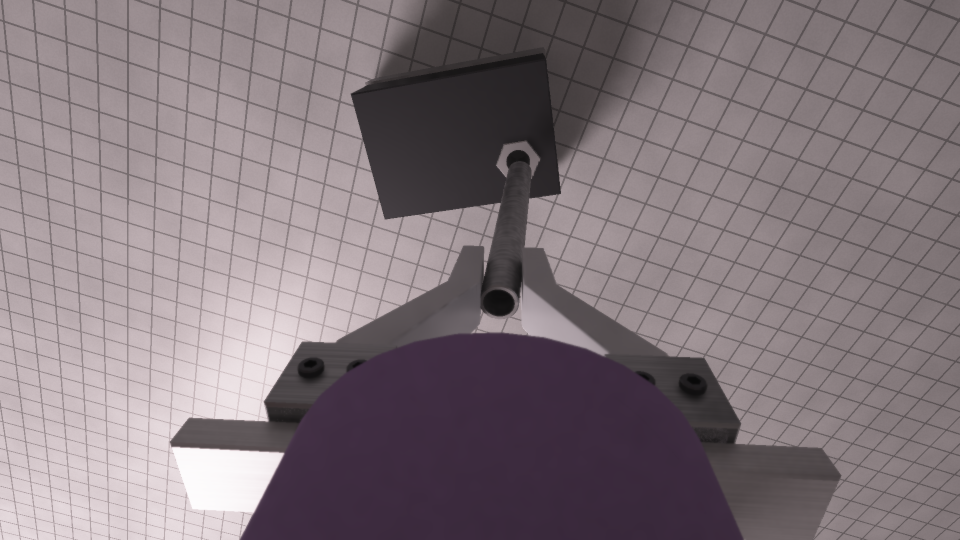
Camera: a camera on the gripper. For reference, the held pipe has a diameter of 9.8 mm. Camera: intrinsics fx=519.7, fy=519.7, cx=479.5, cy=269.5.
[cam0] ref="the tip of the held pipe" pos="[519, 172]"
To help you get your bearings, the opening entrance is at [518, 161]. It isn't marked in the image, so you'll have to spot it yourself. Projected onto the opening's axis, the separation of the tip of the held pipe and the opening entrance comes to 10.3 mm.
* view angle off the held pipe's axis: 18°
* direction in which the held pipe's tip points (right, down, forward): [0.12, -0.47, 0.87]
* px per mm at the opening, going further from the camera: 2.3
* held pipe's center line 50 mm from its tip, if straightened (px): [520, 215]
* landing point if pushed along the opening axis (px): [519, 165]
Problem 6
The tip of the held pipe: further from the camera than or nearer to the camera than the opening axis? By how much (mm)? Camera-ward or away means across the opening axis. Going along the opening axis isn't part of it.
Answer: further, 1.8 mm
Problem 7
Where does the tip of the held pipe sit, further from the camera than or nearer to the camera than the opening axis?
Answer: further
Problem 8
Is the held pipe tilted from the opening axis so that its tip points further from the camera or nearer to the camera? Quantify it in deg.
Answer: nearer, 2°
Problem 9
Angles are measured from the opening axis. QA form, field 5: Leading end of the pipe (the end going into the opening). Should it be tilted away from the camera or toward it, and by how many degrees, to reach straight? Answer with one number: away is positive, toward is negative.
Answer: 2°
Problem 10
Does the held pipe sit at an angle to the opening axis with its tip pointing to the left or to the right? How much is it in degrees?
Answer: right, 3°
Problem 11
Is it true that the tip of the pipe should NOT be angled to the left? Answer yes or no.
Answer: no
